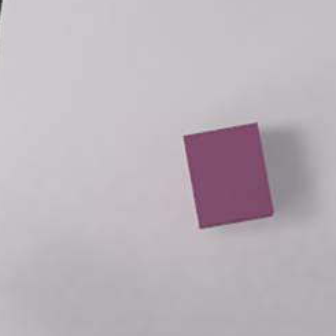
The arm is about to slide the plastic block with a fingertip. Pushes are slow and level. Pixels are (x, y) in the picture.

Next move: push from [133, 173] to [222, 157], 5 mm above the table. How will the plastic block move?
It slides, and turns clockwise by about 25° (seen from above).
